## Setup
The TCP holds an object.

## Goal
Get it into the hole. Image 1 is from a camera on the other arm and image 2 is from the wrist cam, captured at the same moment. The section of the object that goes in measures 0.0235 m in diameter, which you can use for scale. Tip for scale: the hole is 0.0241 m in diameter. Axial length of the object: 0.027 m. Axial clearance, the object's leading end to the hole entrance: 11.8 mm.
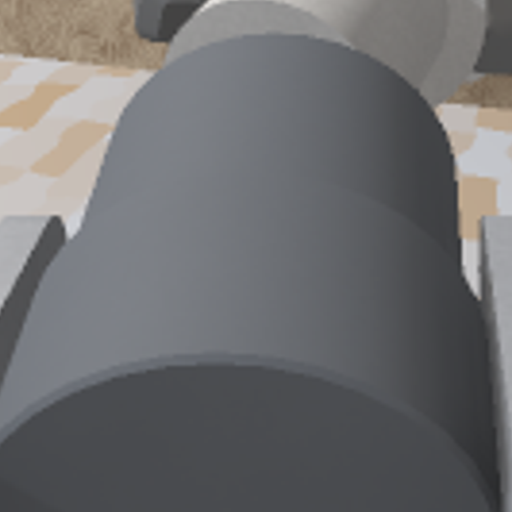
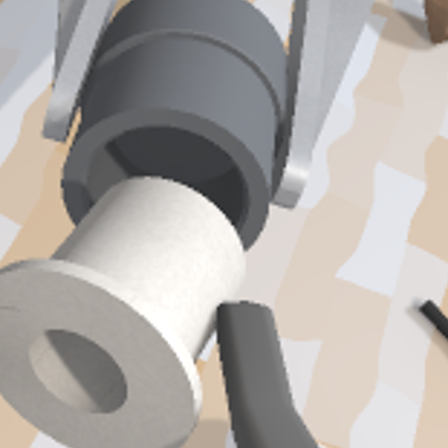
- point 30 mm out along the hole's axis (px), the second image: (132, 337)
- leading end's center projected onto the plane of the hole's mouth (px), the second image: (178, 197)
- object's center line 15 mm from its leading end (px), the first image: (322, 40)
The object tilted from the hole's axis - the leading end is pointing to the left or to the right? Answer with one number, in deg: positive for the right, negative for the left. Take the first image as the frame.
-16.8
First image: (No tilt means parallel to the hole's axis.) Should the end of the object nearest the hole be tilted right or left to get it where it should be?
right
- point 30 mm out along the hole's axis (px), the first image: (303, 22)
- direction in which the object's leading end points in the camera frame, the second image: [0.45, -0.66, 0.60]
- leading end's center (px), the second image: (167, 248)
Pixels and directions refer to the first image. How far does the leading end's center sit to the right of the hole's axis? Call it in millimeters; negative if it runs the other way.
-2.1
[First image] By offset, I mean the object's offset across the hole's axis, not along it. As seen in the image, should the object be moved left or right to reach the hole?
Right
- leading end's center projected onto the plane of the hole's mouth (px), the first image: (259, 179)
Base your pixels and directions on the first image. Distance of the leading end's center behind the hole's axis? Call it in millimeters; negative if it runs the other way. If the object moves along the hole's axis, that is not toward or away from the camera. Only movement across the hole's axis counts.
-0.3
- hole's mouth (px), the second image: (164, 197)
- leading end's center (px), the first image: (270, 107)
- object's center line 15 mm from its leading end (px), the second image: (120, 313)
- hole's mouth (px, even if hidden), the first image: (282, 185)
